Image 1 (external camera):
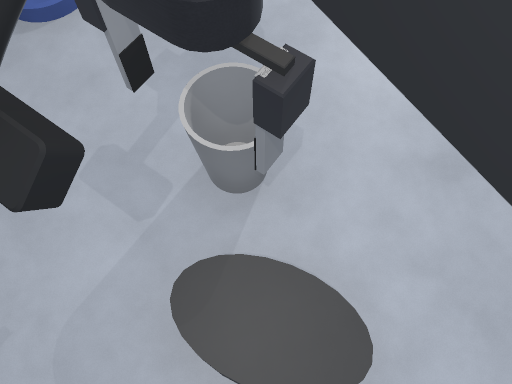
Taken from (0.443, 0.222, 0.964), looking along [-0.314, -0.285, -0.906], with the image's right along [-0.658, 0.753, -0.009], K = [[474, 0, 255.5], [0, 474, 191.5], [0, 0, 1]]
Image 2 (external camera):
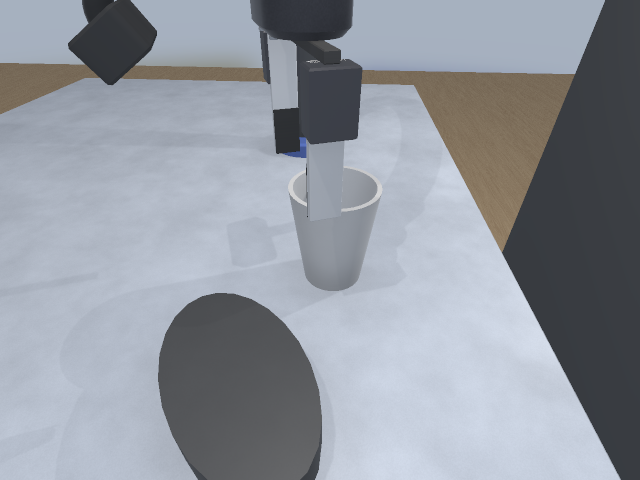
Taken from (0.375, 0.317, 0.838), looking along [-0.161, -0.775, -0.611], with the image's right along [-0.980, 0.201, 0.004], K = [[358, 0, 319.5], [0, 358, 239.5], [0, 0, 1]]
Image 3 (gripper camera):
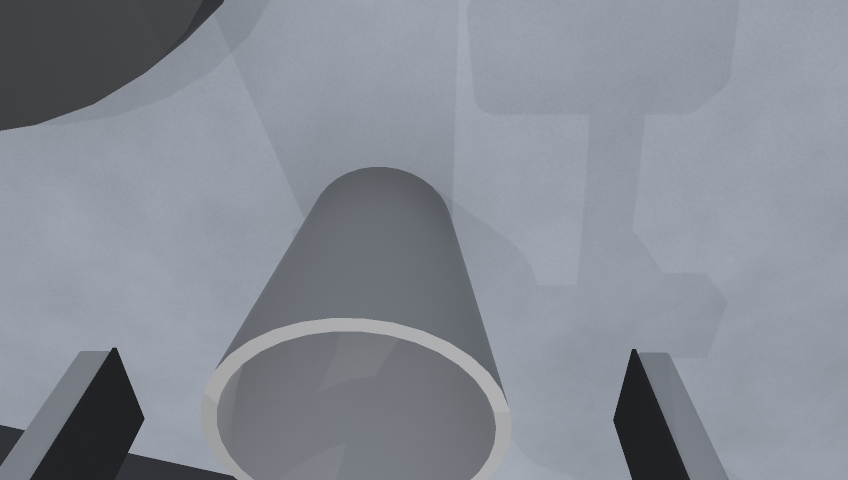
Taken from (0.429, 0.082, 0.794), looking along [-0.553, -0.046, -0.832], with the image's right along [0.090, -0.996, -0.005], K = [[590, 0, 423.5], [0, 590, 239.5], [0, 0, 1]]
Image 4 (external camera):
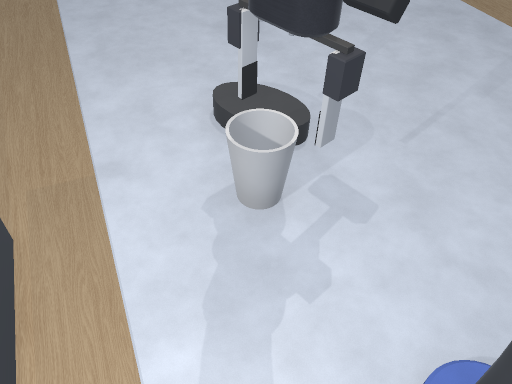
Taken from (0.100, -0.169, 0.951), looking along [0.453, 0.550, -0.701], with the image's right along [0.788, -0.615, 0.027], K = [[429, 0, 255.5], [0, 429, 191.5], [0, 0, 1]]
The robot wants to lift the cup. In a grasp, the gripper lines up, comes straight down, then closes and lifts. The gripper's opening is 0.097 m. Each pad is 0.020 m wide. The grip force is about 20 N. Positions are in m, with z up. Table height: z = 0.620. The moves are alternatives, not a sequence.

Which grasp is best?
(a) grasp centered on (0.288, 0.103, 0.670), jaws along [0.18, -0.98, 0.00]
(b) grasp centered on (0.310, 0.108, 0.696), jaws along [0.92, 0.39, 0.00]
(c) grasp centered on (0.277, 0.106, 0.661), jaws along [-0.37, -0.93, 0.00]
(b)
